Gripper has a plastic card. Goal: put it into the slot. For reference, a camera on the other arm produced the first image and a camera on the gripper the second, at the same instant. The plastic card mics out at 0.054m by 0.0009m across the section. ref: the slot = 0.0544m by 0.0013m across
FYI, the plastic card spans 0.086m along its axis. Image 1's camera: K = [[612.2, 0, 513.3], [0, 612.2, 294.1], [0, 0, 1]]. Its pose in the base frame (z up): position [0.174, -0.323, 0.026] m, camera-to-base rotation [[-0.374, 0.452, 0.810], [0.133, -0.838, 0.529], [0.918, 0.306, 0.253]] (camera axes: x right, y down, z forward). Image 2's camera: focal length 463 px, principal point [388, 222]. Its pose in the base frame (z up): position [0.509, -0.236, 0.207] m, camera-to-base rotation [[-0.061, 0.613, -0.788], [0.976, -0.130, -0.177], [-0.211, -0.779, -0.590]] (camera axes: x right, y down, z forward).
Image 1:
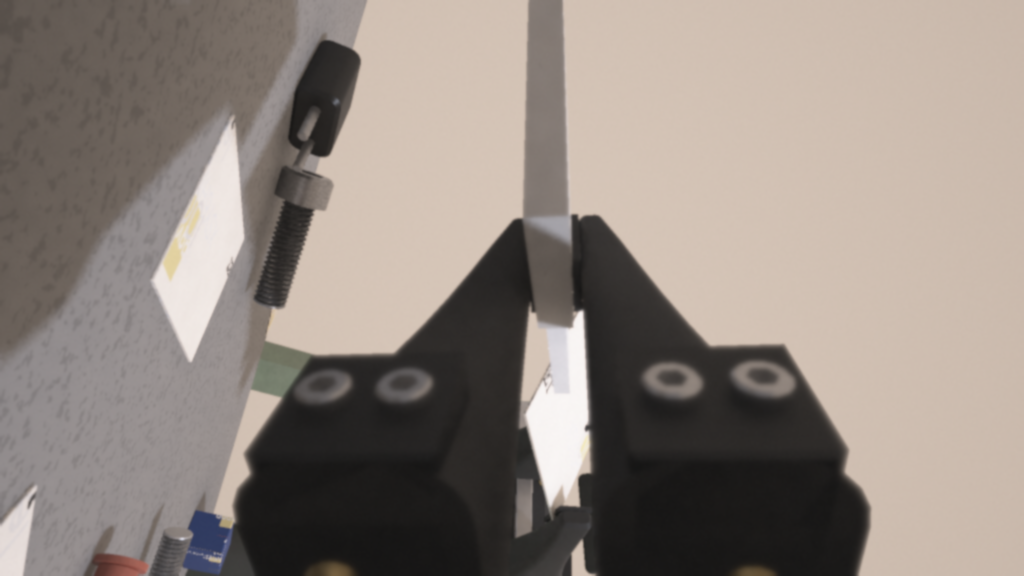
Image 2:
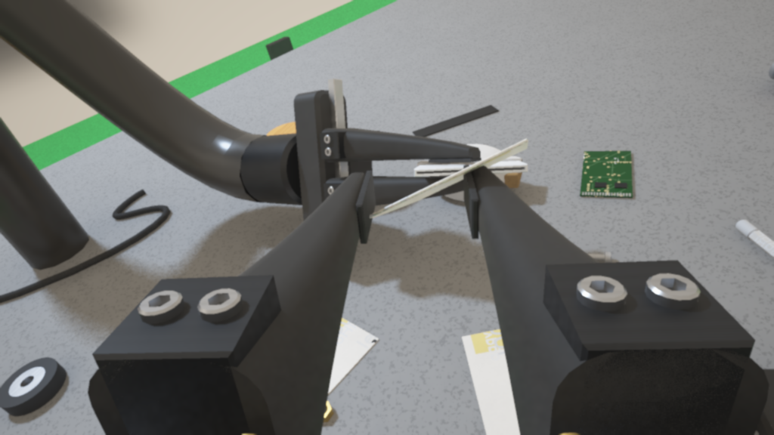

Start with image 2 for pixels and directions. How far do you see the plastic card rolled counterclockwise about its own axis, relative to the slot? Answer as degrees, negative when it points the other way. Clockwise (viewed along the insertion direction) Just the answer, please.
24
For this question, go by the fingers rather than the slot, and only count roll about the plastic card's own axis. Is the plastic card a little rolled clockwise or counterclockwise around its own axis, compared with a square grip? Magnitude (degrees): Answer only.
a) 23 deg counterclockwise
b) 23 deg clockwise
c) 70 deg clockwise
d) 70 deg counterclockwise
a
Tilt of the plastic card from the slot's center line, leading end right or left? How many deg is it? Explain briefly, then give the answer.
Leading end at [470, 174]
50 mm back along its center line: [455, 178]
If it were straight, that would be at [473, 185]
The difference has a component of 18.7 px left
At about 2.85 px/mm, that's 18.7 / 2.85 = 6.6 mm
Its back end leans asin(6.6 / 50) = 8° that way, so its leading end points right
Final answer: Right, 8 deg
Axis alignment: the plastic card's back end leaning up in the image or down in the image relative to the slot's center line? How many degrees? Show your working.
Leading end at [470, 174]
50 mm back along its center line: [455, 178]
If it were straight, that would be at [473, 185]
The difference has a component of 5.6 px up in the image
At about 2.81 px/mm, that's 5.6 / 2.81 = 2.0 mm
Its back end leans asin(2.0 / 50) = 2° that way, so its leading end points down in the image
Final answer: Up, 2 deg
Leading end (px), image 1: [562, 340]
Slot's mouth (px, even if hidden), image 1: [560, 296]
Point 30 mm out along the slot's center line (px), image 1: [564, 348]
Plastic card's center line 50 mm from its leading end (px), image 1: [574, 420]
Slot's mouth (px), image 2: [469, 170]
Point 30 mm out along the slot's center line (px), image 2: [470, 175]
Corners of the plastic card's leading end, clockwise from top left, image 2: [421, 197], [523, 148], [524, 150], [422, 199]
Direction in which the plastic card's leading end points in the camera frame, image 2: [0.28, -0.13, 0.95]
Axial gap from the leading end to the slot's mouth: 24.4 mm
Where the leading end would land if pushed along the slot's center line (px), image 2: [469, 171]
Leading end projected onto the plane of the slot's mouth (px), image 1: [559, 296]
